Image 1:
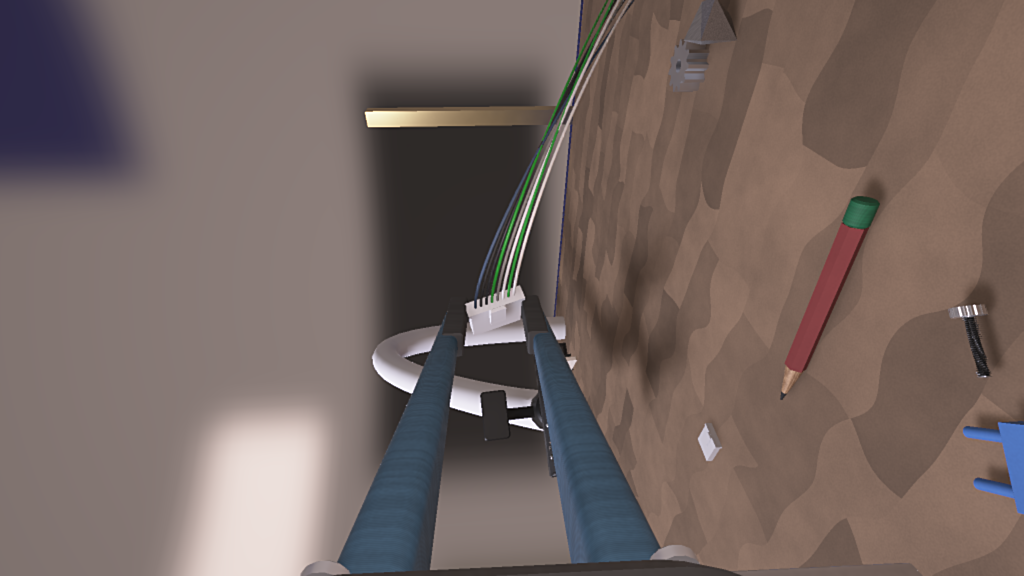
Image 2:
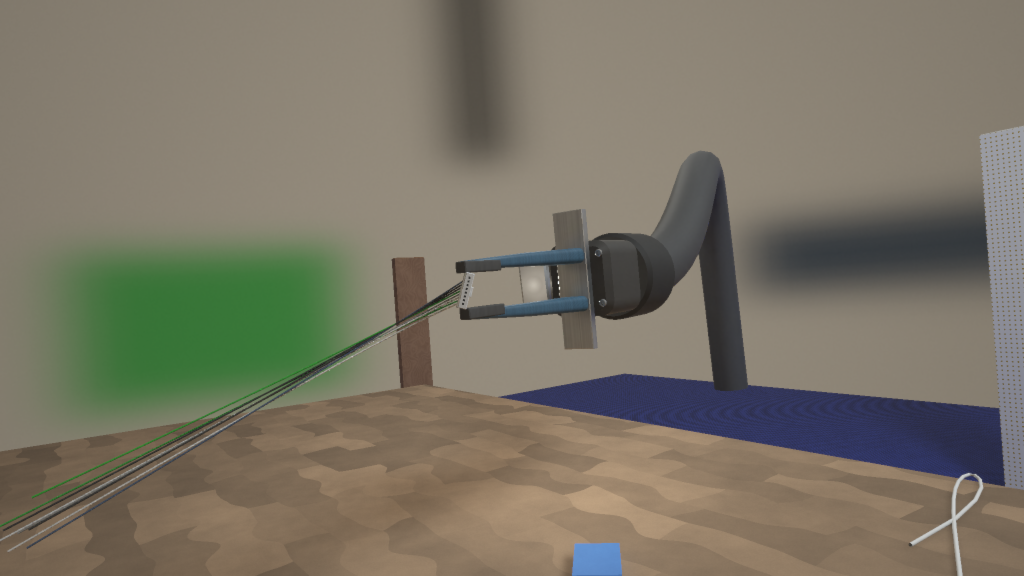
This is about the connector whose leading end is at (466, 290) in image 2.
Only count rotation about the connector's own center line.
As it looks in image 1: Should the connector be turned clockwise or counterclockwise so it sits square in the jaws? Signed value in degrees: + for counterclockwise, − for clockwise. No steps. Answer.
-19
